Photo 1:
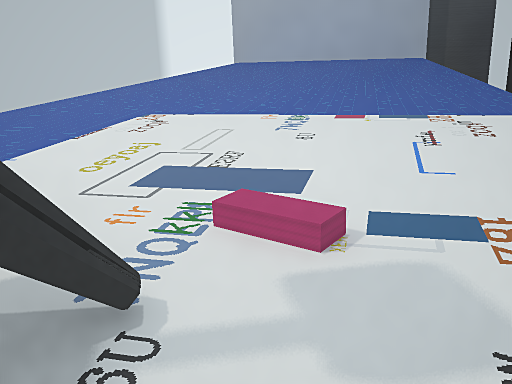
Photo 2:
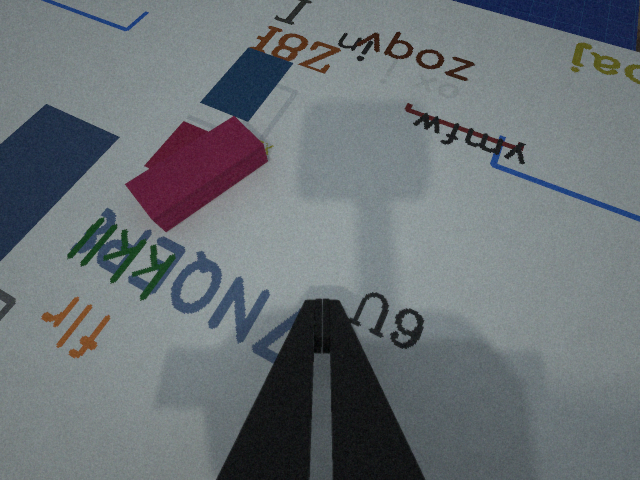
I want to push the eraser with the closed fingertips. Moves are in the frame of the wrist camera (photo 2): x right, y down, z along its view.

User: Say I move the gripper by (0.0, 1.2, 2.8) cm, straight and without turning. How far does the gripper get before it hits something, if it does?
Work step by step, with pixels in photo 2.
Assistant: Path of the gripper's tip: (322, 306) to (322, 319)
Height above the table: 0.7 cm to -2.4 cm
After 0.4 cm, a finger hits the table at (320, 316).
Answer: About 0.4 cm

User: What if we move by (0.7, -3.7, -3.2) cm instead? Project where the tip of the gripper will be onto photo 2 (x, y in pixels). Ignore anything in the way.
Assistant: (351, 187)

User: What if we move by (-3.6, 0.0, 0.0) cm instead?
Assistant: (223, 306)

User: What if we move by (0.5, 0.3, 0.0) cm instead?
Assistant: (335, 314)

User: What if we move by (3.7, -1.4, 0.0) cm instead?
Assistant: (424, 267)
